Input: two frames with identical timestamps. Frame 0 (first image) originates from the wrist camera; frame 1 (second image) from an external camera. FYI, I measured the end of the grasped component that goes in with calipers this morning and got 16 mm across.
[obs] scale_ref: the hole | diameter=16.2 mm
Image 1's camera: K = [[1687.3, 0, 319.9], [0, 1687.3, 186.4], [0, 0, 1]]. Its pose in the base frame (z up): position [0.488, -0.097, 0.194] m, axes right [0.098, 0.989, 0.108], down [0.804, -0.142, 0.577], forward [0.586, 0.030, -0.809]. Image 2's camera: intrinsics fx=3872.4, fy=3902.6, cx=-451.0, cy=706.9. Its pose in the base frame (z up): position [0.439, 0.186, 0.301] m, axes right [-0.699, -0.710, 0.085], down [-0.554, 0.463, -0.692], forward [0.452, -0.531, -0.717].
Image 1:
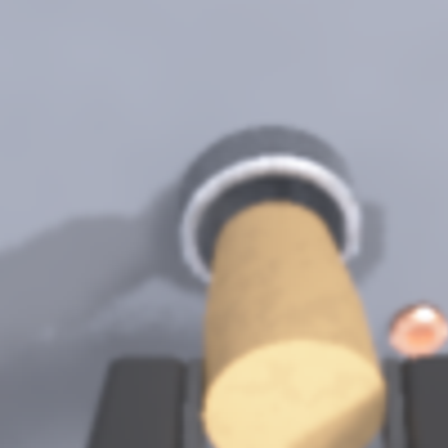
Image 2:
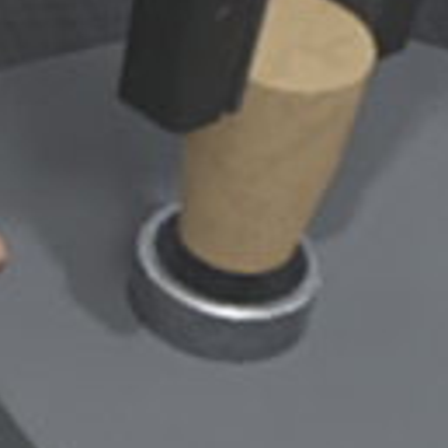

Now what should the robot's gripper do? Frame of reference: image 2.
It's lined up and straight, so push it straight in.
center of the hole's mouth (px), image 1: [271, 235]
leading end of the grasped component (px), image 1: [273, 250]
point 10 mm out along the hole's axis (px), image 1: [280, 295]
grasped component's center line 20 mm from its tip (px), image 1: [291, 378]
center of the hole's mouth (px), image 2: [231, 253]
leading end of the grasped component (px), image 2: [236, 234]
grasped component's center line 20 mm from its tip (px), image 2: [278, 75]
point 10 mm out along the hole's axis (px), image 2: [251, 176]
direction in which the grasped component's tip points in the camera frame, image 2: [-0.08, 0.69, 0.72]
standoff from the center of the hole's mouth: 0.002 m
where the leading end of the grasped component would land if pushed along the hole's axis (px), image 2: [231, 253]
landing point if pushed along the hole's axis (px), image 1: [271, 235]
